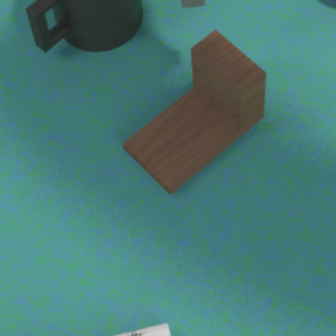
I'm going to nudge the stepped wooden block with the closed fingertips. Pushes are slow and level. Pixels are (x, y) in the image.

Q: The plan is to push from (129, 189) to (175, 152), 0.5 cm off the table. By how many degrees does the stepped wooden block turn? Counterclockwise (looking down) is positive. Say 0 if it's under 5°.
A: 0
